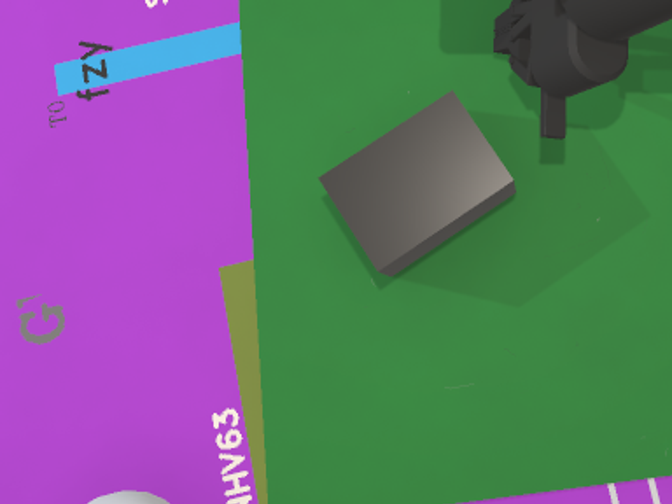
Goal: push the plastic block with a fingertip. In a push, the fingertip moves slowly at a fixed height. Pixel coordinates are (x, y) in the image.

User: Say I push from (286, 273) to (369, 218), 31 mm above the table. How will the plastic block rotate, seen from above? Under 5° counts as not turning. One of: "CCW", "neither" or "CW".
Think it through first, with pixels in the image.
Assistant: In the image, it goes mostly right.
The center of mass is at (421, 185).
The push's line passes through the center of mass.
Pushing right, through the center of mass, slides it with almost no turn.
Answer: neither
